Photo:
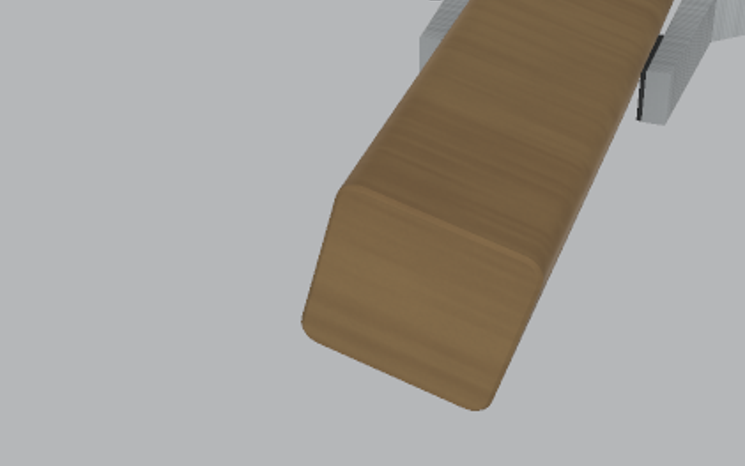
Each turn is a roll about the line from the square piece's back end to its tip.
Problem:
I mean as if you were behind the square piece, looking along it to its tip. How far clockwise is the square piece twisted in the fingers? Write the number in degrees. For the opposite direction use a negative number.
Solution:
-16

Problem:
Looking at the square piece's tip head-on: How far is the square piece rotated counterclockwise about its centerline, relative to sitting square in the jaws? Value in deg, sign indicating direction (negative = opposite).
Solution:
-16

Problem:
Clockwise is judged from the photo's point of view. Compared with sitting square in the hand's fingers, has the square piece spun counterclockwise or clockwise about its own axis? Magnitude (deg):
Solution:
16 degrees clockwise
